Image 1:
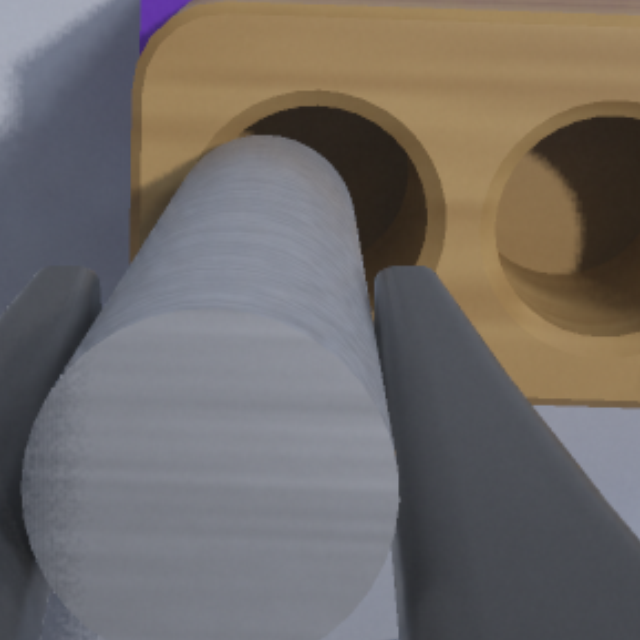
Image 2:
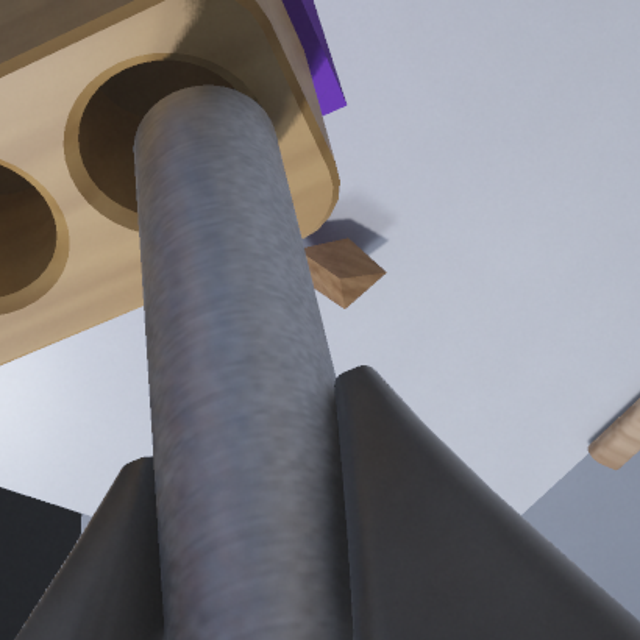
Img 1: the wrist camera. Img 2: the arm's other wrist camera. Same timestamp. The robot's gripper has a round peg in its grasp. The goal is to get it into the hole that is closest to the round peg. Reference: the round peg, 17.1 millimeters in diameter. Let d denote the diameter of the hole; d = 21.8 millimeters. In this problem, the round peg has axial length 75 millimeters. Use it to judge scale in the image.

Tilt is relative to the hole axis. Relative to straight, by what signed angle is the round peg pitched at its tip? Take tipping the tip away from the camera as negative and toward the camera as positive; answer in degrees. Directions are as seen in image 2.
+2°
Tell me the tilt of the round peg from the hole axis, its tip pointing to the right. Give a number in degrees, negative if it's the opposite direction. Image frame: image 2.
-1
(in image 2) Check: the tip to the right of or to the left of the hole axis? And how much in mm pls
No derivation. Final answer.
right, 4.5 mm
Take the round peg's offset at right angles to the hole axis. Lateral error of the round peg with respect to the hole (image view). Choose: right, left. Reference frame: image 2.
Right
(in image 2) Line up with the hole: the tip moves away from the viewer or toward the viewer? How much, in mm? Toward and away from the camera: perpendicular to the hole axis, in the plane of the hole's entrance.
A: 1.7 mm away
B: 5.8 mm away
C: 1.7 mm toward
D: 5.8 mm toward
A
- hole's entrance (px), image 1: (314, 221)
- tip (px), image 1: (263, 226)
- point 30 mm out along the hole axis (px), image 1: (318, 300)
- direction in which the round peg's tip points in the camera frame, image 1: [0.01, -0.14, 0.99]
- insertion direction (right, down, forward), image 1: [0.00, -0.18, 0.98]
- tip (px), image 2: (206, 150)
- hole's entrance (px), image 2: (168, 149)
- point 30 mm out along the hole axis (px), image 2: (177, 298)
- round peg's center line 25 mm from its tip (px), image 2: (226, 280)
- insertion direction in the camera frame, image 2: [-0.12, -0.65, 0.75]
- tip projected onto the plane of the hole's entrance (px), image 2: (204, 135)
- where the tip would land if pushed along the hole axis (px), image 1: (264, 218)
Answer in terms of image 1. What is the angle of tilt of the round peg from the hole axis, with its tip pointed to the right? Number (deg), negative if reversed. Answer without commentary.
1
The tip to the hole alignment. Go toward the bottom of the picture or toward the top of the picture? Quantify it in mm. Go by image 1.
down, 0.3 mm
